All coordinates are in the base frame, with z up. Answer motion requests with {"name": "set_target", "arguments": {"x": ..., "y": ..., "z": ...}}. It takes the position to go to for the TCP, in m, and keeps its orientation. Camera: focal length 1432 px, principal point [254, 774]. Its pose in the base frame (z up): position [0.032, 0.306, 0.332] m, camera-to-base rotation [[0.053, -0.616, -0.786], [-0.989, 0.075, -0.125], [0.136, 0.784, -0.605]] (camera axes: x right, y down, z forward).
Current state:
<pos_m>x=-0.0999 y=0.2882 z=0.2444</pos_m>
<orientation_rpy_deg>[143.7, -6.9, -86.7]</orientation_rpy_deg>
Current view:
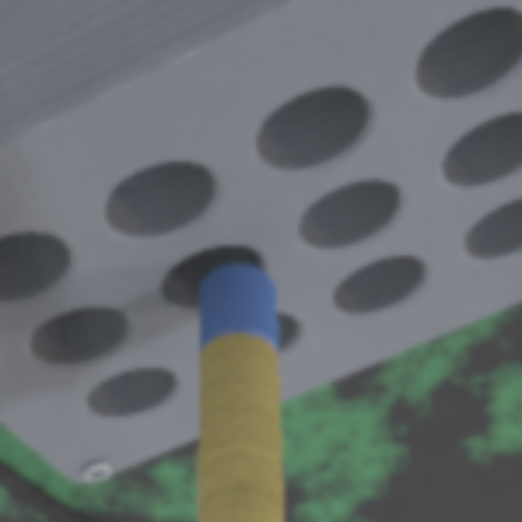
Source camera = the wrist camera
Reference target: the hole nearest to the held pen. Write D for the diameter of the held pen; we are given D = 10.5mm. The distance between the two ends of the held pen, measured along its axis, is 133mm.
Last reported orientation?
[143.7, -6.9, -86.7]

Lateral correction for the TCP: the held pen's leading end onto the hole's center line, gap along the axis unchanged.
{"name": "set_target", "arguments": {"x": -0.1000, "y": 0.2912, "z": 0.2450}}
